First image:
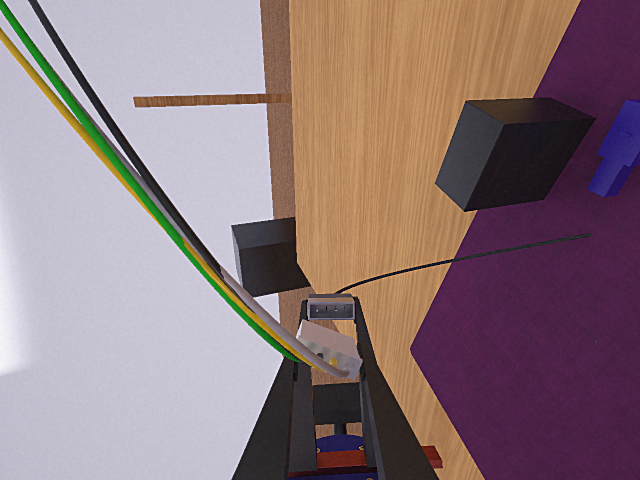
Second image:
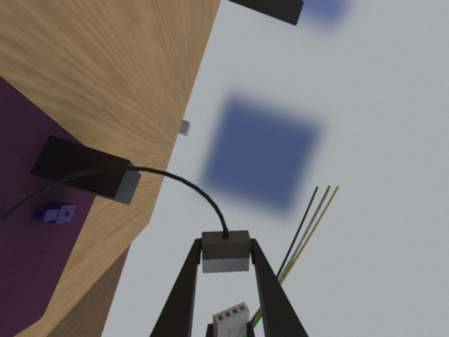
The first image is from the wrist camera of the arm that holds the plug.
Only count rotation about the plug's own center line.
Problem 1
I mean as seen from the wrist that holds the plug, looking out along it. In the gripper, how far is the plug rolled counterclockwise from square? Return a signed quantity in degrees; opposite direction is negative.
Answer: -22
